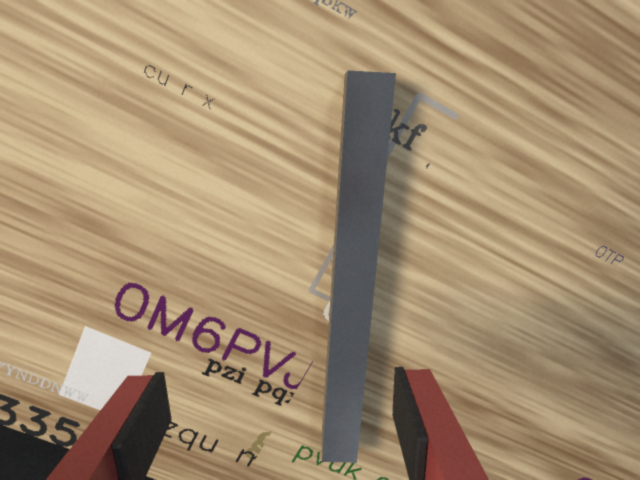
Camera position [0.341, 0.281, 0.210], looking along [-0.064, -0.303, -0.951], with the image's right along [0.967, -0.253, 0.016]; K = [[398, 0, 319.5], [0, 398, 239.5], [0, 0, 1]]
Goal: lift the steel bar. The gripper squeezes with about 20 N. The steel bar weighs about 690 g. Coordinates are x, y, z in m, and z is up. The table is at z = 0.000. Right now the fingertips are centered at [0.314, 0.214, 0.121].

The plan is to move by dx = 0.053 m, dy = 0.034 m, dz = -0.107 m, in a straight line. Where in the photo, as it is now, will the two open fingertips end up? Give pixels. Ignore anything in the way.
[321, 165] and [444, 163]

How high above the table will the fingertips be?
0.014 m

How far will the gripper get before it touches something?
All the way
